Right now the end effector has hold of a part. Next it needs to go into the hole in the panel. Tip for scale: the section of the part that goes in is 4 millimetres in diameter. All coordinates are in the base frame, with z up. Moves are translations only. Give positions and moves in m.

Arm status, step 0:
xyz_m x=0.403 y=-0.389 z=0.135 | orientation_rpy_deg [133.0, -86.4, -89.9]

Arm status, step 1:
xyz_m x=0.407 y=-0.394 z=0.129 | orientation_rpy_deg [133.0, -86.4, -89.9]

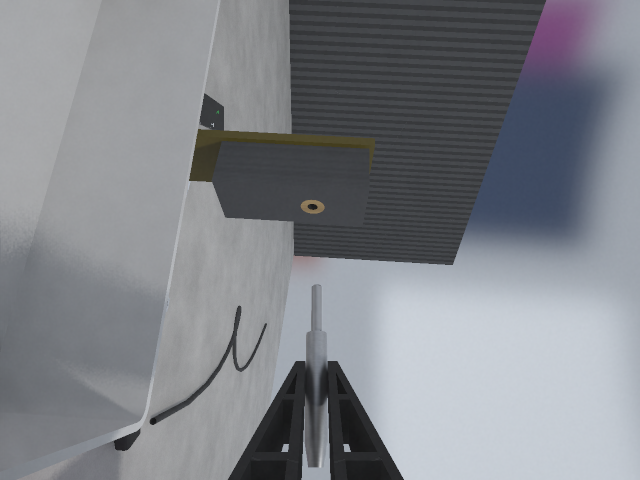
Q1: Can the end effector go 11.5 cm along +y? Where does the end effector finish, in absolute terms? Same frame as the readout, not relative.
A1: x=0.407 y=-0.279 z=0.129

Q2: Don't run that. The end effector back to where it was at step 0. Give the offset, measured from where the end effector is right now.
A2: x=-0.004 y=0.005 z=0.006
